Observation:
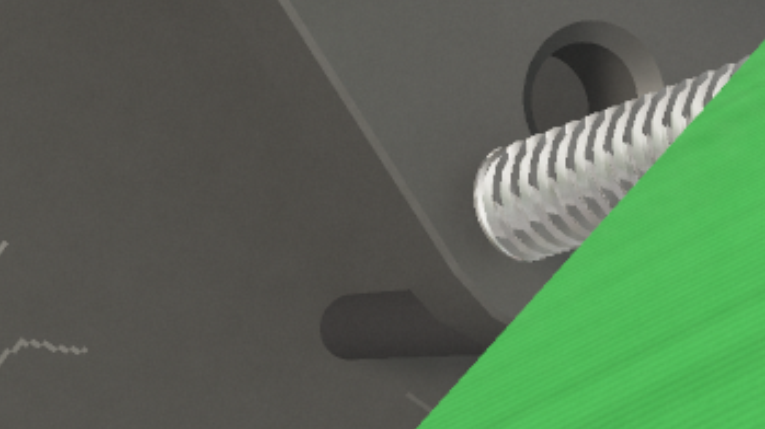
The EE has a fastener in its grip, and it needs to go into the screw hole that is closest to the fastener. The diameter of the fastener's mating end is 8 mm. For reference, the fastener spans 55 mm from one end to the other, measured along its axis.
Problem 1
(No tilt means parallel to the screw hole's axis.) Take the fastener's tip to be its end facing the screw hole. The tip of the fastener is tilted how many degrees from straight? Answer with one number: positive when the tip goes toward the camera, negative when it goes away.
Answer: +18.3°
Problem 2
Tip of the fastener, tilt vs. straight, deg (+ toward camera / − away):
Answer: 18.3°
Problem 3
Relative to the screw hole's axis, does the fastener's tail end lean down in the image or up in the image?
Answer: up
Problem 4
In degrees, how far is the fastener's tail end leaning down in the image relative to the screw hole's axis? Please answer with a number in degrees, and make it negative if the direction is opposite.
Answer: -8.2
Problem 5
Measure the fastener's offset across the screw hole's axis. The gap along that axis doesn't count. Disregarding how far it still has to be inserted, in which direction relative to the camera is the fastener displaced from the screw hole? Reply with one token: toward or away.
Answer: toward
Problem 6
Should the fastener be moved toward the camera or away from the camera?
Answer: away from the camera
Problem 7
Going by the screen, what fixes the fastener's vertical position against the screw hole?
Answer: Bring it higher
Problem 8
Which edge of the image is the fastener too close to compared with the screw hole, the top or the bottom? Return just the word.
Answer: bottom
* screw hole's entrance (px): (595, 100)
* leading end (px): (515, 205)
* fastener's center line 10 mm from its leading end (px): (629, 165)
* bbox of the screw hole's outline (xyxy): [541, 40, 648, 160]
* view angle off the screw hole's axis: 31.0°
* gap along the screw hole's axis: 1 mm
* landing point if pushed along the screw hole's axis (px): (504, 206)
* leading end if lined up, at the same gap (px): (606, 98)
